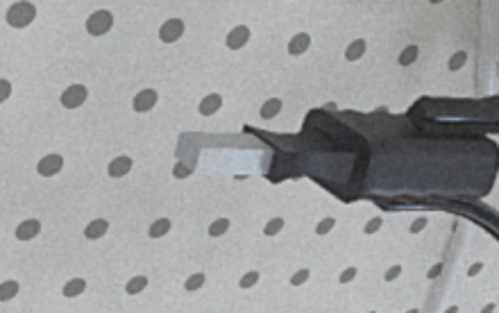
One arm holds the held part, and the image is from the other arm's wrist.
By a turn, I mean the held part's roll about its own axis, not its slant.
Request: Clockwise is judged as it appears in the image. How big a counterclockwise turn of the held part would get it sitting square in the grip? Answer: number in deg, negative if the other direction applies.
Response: -12.5
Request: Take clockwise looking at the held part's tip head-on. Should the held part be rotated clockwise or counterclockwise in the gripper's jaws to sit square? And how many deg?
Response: clockwise, 12.5°
